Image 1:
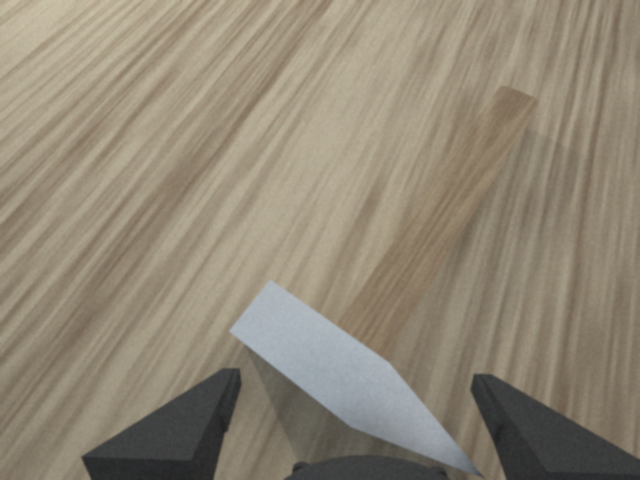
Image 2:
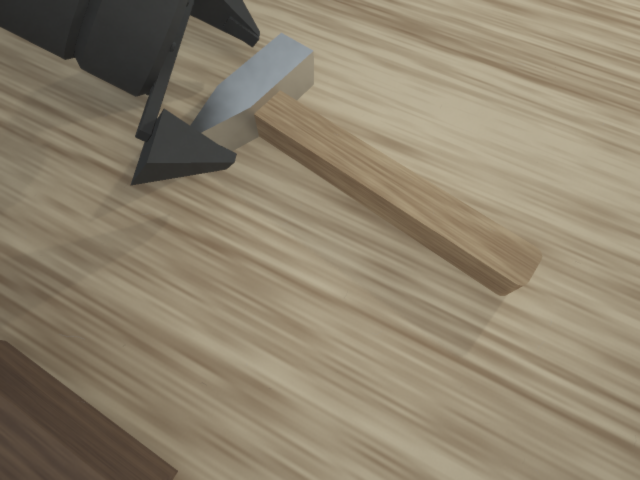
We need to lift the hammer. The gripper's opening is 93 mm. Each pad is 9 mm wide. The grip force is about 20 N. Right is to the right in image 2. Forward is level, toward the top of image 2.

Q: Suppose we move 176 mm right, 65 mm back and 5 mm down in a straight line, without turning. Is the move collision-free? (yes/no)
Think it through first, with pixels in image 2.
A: Path of the gripper's tip: (245, 95) to (546, 189)
Height above the table: 23 mm to 18 mm
After 10 mm, a finger hits the hammer at (272, 43).
Answer: no
